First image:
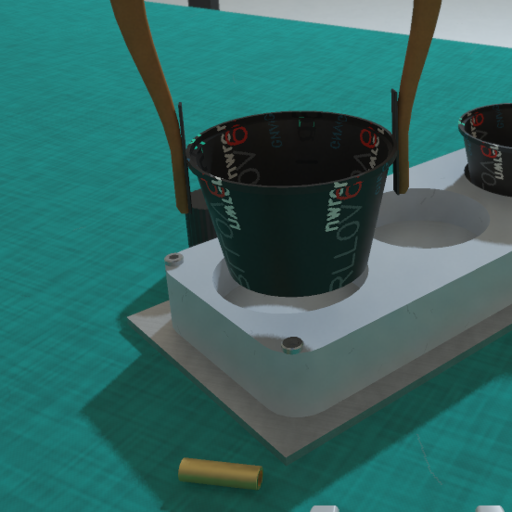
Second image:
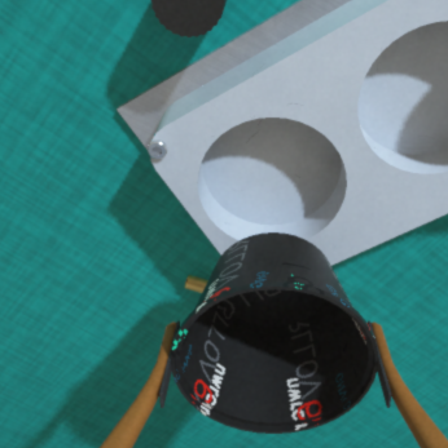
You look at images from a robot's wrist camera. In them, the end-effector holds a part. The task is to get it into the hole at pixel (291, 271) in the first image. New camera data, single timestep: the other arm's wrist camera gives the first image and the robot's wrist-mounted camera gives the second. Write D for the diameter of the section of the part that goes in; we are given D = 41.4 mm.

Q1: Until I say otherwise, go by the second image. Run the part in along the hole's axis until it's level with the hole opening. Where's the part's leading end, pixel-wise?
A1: (272, 249)
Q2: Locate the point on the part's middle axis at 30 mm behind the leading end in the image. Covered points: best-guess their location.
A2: (274, 348)
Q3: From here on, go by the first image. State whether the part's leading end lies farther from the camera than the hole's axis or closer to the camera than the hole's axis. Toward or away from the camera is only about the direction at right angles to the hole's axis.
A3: closer
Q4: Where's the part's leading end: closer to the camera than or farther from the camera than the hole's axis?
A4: closer
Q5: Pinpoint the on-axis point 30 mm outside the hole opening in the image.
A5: (287, 190)
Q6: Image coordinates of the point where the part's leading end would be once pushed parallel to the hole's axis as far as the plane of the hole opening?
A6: (301, 314)
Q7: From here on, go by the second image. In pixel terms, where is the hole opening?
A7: (272, 186)
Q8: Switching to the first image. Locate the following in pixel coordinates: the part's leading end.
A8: (298, 260)
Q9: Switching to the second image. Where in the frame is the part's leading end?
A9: (272, 282)
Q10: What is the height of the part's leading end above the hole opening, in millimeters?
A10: 19.0 mm
